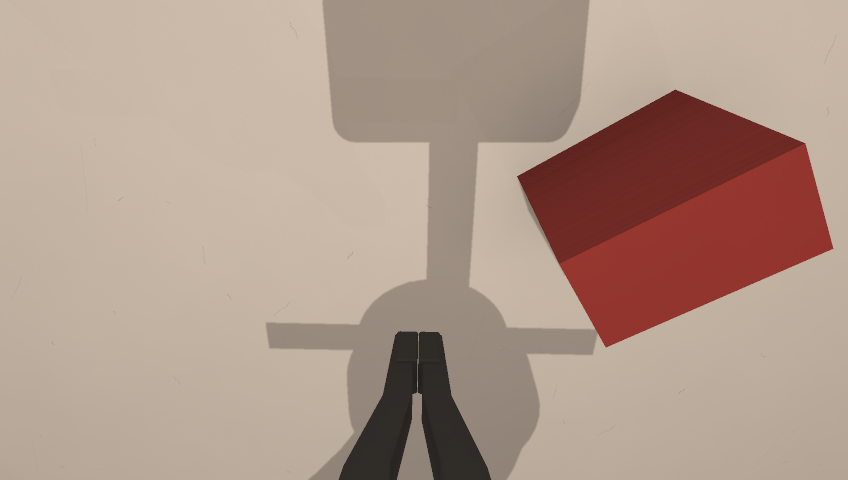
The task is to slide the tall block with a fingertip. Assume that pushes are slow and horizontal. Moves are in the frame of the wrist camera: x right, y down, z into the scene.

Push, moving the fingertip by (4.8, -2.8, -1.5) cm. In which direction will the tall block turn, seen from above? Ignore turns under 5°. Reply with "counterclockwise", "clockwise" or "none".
none

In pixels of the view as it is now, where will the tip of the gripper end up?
(576, 266)
